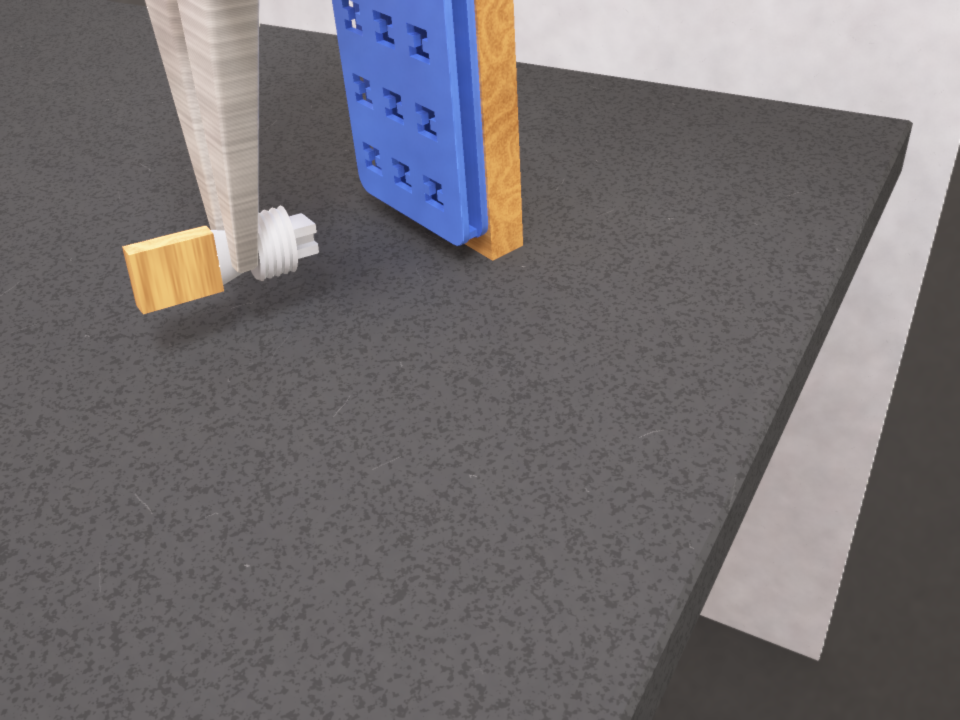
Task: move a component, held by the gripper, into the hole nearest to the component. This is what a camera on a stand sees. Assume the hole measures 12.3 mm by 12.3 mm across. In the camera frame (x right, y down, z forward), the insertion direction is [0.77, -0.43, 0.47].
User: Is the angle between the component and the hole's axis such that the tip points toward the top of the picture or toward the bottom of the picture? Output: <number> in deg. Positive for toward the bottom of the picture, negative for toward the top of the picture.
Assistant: +7.6
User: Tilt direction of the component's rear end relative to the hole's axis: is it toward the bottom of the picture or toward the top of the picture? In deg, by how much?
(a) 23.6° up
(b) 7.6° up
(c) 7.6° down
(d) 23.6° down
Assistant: b
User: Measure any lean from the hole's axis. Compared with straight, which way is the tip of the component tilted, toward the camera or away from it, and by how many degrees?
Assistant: Toward the camera, 2.0°
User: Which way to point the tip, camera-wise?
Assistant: Away from the camera.
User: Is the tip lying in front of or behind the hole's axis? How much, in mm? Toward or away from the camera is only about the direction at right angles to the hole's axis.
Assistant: 2.7 mm behind
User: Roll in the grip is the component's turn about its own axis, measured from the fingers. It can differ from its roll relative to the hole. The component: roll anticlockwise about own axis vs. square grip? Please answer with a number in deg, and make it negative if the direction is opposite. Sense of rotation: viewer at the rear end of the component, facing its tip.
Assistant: +3.2
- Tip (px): [310, 232]
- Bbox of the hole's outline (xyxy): [423, 174, 443, 212]
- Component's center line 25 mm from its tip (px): [247, 250]
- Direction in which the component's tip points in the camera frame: [0.83, -0.31, 0.46]
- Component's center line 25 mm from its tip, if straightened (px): [251, 258]
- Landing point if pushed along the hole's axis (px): [425, 183]
